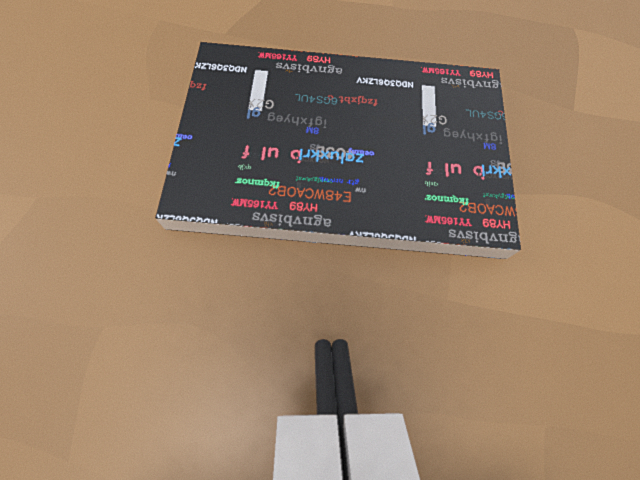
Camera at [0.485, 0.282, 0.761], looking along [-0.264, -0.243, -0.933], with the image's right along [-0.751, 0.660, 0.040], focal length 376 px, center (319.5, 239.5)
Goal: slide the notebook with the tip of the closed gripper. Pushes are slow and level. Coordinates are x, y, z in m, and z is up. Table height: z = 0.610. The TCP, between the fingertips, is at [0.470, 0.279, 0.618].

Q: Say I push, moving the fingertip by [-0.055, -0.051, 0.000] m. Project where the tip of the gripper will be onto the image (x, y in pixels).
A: [346, 171]

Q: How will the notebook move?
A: It slides along with almost no turn.
